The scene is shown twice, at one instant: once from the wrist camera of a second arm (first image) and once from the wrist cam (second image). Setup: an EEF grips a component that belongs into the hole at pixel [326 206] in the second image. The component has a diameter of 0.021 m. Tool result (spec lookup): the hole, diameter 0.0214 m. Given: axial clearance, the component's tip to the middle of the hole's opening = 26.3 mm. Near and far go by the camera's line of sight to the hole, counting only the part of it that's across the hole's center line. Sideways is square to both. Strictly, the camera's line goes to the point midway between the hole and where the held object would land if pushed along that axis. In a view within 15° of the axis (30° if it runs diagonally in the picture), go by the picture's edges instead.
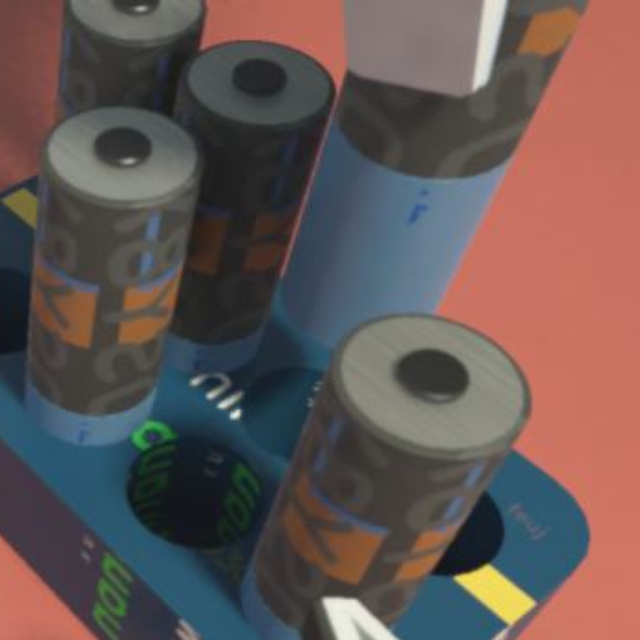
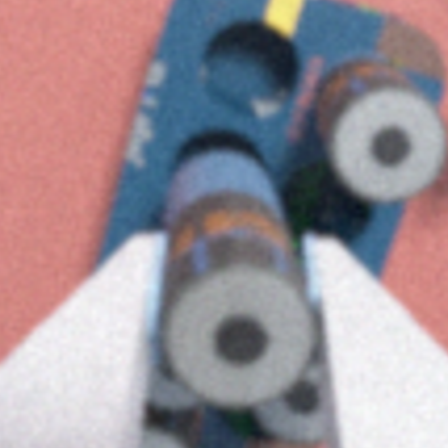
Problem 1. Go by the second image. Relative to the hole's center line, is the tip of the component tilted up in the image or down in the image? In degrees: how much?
Down, 1 degree

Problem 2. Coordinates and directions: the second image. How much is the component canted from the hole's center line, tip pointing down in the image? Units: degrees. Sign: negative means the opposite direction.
1

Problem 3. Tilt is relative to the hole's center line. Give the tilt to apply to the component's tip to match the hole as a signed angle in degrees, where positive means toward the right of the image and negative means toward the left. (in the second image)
+3°

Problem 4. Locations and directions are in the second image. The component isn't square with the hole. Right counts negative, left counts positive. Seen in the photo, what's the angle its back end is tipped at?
-3°

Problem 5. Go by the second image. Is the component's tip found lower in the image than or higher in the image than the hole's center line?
Higher

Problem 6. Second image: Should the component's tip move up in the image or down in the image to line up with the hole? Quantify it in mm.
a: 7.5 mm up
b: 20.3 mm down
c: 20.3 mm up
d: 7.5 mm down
d

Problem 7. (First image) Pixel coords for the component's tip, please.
[355, 299]

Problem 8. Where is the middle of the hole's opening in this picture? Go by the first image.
[195, 491]

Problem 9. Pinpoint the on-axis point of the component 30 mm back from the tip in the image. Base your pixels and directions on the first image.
[426, 119]

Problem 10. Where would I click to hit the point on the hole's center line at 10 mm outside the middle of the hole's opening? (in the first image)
[206, 450]

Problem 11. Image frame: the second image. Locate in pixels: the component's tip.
[220, 204]

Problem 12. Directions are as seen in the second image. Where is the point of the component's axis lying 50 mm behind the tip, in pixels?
[233, 288]

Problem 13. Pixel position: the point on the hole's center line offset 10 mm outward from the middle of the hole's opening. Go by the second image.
[330, 218]

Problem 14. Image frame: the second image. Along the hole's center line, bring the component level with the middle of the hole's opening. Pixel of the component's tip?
[222, 173]

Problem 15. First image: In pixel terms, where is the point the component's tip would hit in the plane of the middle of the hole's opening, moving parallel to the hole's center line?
[307, 421]
